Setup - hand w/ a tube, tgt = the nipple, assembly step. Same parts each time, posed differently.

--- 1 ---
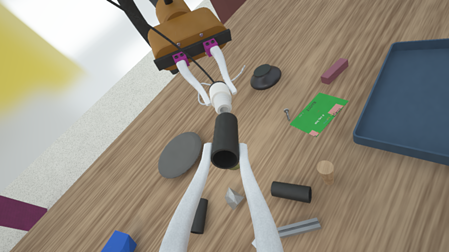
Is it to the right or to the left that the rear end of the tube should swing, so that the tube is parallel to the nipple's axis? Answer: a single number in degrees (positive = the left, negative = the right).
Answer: -9
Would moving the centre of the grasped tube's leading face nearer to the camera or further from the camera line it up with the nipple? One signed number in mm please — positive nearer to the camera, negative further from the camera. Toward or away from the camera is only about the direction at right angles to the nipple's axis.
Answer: 2.1
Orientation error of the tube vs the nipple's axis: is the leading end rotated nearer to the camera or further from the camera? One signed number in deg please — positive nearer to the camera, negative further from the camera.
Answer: -2
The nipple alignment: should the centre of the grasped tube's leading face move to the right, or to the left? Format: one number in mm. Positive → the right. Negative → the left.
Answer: 0.6
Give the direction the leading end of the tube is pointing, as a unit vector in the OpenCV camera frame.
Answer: [0.03, -0.58, 0.81]

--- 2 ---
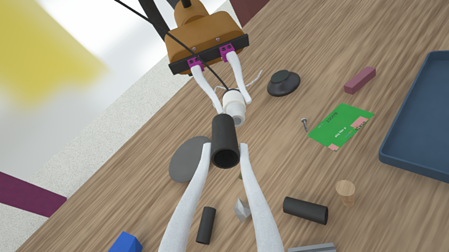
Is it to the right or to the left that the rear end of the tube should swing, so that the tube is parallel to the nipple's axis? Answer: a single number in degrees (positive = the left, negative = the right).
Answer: 1
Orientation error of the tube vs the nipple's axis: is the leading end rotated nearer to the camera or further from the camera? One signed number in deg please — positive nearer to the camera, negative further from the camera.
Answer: -2
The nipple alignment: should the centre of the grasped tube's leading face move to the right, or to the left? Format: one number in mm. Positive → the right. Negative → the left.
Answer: 13.4
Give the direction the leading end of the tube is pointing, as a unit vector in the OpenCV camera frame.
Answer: [-0.05, -0.54, 0.84]

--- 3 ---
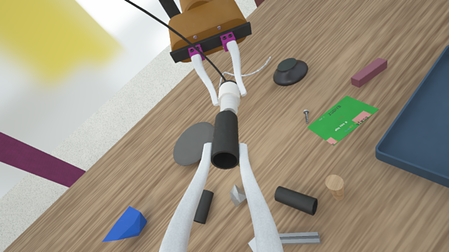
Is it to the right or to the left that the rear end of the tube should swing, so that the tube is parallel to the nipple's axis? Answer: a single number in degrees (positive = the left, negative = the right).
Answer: 0
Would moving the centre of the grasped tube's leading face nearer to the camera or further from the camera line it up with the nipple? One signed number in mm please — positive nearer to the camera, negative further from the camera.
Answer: -0.9
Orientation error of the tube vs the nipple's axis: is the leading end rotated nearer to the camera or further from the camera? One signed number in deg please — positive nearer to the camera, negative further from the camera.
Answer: 0
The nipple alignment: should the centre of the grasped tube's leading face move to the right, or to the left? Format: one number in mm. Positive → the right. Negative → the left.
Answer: 2.2
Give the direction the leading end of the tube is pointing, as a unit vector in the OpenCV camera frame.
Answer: [0.03, -0.64, 0.77]
